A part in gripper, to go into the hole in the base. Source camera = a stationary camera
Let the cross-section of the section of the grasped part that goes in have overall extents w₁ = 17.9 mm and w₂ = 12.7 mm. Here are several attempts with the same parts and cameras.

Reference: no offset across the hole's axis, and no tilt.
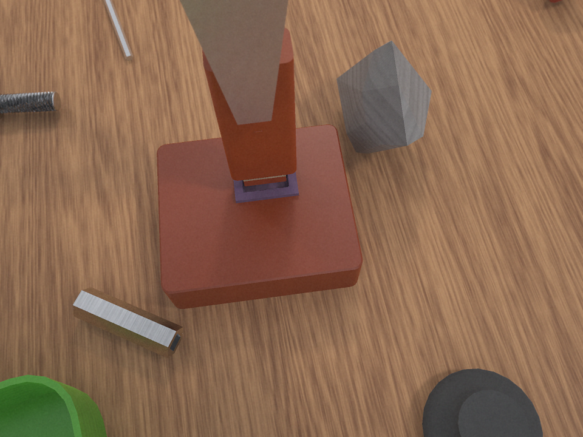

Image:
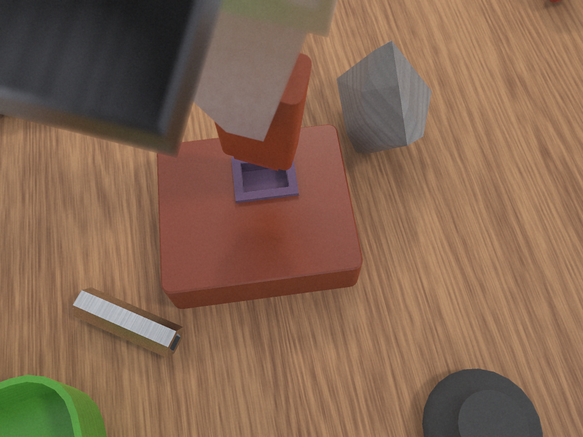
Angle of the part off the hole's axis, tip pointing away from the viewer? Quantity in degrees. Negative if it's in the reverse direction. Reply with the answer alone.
16

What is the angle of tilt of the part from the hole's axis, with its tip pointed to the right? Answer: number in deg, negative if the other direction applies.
-1

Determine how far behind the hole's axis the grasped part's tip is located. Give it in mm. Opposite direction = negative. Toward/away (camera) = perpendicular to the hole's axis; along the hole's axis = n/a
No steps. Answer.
-2.1
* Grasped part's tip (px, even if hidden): [260, 150]
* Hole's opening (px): [264, 174]

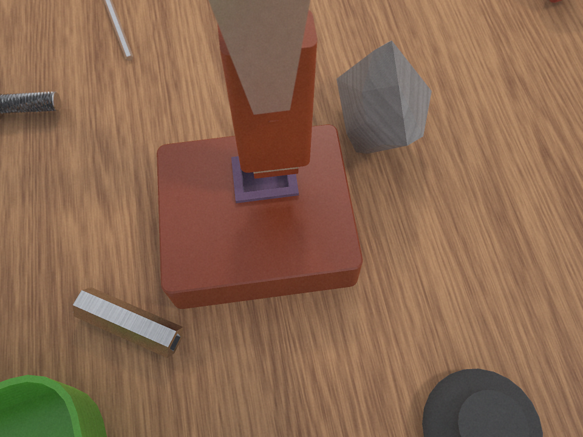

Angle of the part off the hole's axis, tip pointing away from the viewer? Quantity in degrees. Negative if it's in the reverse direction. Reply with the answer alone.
1

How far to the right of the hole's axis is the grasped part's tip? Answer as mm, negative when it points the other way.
4.8

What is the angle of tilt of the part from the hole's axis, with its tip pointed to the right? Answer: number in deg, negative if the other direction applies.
-1

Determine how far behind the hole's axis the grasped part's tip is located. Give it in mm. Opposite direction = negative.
-3.5
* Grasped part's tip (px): [274, 163]
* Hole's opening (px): [264, 174]

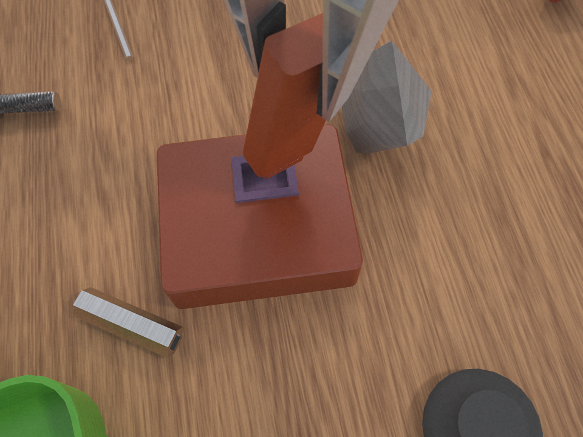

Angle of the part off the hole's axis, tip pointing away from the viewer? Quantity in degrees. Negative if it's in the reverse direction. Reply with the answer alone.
5

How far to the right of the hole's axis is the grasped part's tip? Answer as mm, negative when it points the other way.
5.5

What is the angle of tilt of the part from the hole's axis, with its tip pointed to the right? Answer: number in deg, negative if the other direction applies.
-11
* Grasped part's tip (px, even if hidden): [275, 158]
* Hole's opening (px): [264, 174]

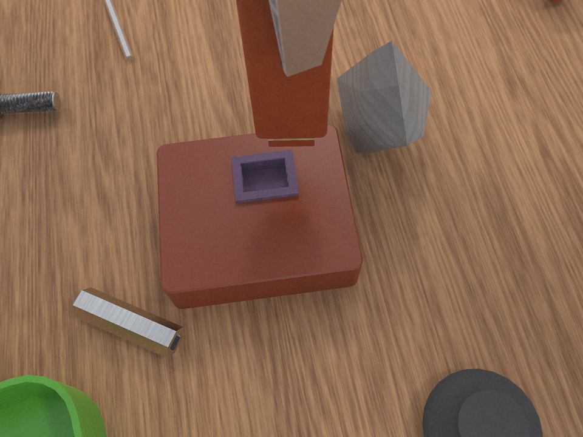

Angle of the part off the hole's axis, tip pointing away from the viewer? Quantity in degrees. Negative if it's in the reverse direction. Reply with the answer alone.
0

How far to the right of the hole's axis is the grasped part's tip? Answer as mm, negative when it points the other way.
12.8

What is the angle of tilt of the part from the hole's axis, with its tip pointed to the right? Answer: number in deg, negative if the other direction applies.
0

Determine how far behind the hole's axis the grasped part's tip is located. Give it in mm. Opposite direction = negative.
3.8
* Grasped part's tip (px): [291, 133]
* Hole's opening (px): [264, 174]

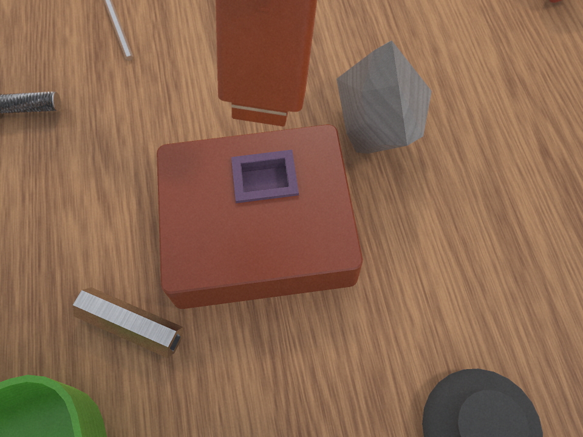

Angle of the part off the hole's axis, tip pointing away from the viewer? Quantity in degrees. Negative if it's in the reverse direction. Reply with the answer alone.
-13

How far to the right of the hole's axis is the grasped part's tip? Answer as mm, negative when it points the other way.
2.0

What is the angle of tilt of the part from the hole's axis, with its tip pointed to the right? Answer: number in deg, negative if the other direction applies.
-8

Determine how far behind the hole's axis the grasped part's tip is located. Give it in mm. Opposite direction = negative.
-7.3
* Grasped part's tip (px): [261, 111]
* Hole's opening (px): [264, 174]
